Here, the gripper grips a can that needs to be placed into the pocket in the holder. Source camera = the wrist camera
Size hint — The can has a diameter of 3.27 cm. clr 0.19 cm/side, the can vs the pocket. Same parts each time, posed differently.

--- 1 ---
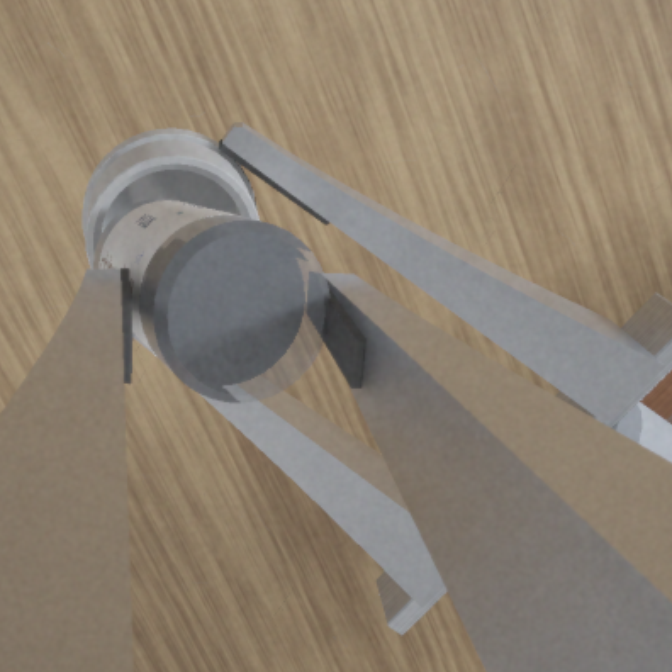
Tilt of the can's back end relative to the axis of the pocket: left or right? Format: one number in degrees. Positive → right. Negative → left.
13

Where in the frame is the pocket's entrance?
(173, 241)

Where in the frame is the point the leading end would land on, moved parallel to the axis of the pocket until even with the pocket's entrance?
(156, 256)

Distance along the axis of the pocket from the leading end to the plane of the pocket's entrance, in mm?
4.5 mm

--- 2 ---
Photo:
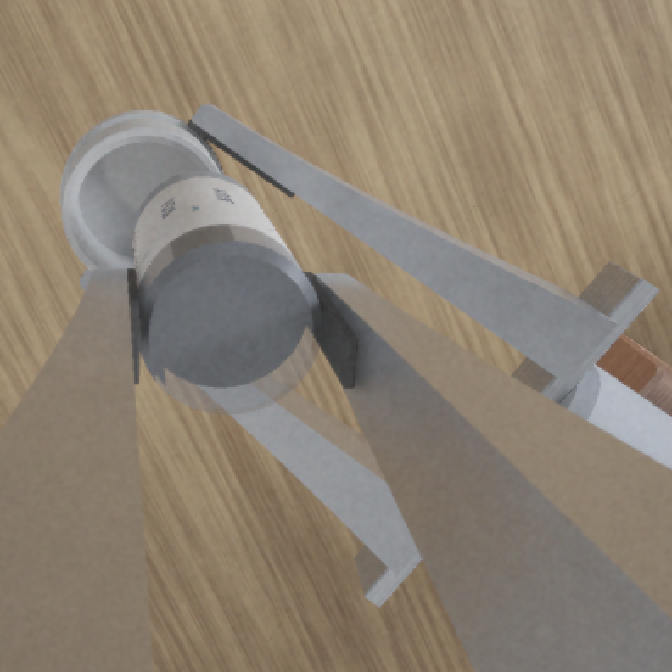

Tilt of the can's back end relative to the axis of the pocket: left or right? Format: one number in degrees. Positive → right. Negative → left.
0

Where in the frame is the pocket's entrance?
(144, 210)

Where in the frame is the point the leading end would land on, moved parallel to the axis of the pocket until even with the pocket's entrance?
(193, 217)

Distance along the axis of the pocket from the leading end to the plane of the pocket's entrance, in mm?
Can't tell exactly when looking along the axis: about 0 to 21 mm. A side view would settle it.

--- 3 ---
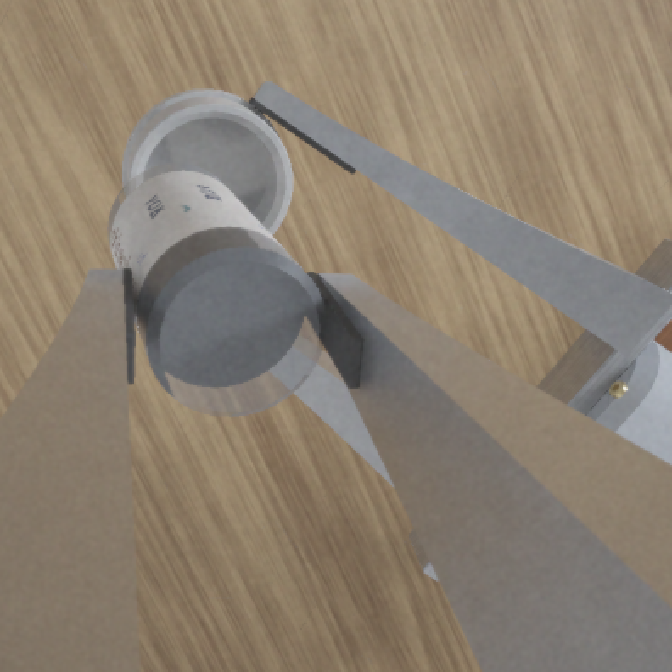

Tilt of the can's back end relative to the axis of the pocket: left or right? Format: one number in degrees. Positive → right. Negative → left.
7

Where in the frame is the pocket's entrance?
(210, 186)

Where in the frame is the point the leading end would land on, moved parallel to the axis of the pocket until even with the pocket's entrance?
(167, 205)

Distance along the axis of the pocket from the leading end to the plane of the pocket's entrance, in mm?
Can't tell exactly when looking along the axis: about 1 to 26 mm. A side view would settle it.

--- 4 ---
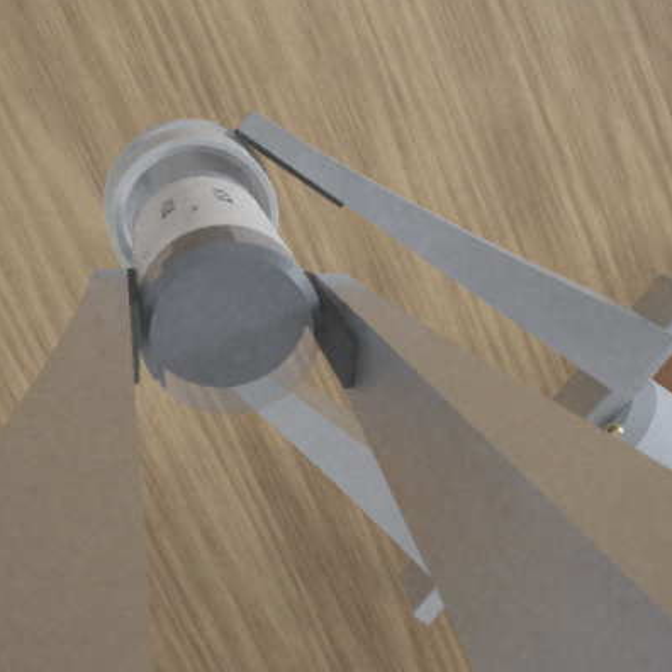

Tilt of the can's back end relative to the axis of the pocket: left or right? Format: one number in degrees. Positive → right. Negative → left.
0

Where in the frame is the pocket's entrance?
(193, 221)

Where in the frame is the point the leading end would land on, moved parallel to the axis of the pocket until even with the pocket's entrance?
(193, 221)

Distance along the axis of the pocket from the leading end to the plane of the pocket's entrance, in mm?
11.4 mm

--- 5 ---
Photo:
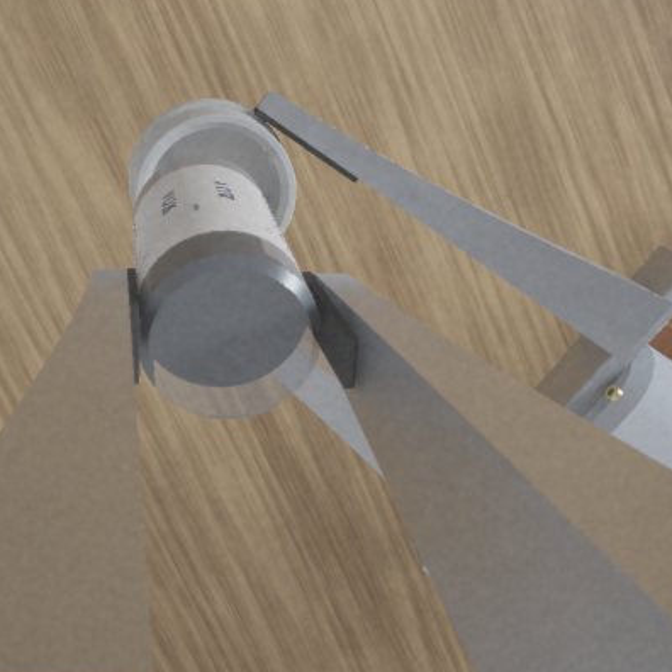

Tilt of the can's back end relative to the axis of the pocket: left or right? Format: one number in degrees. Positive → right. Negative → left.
0

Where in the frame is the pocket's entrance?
(215, 194)

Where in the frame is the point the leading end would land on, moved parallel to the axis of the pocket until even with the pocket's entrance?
(190, 193)

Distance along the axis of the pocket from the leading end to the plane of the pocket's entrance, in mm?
Can't tell exactly when looking along the axis: about 5 to 30 mm. A side view would settle it.

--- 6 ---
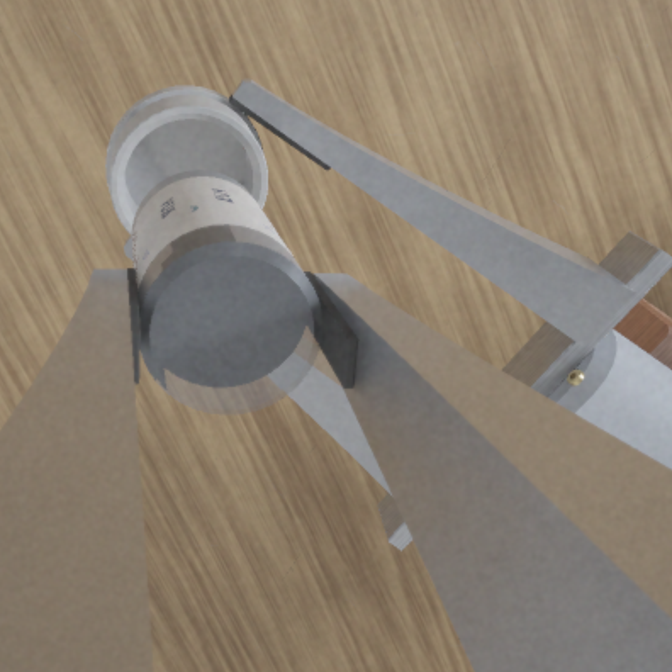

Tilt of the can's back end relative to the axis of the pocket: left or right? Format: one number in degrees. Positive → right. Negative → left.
1

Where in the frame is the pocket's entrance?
(189, 184)

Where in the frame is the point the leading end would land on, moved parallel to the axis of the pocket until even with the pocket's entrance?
(188, 197)

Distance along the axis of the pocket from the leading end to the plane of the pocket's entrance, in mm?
30.4 mm

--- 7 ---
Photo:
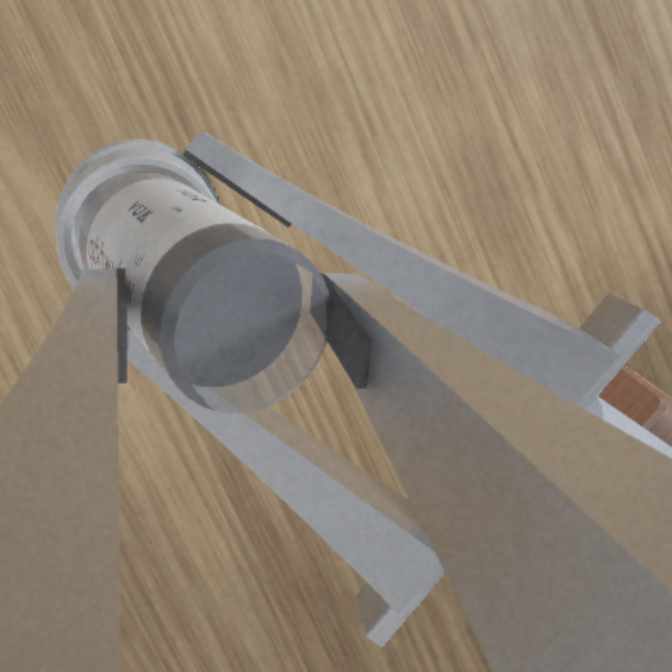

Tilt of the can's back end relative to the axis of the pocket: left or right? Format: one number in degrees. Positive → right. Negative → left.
15

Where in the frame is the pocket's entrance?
(140, 240)

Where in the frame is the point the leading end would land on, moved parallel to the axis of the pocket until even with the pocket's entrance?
(140, 223)

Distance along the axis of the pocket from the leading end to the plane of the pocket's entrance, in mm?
Can't tell exactly when looking along the axis: about 0 to 18 mm. A side view would settle it.

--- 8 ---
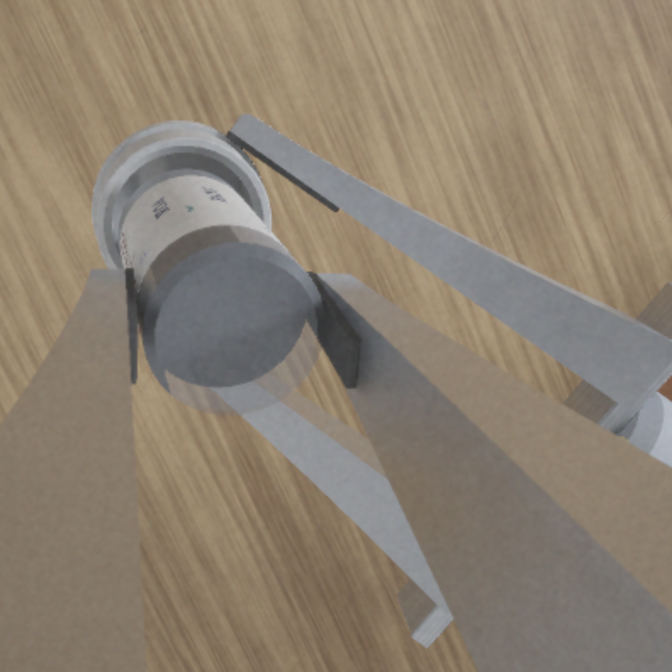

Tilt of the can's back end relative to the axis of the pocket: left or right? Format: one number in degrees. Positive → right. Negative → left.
4

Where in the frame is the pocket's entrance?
(183, 225)

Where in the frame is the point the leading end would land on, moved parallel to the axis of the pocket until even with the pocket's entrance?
(181, 228)

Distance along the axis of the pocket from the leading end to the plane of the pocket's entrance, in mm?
Can't tell exactly when looking along the axis: about 0 to 8 mm. A side view would settle it.
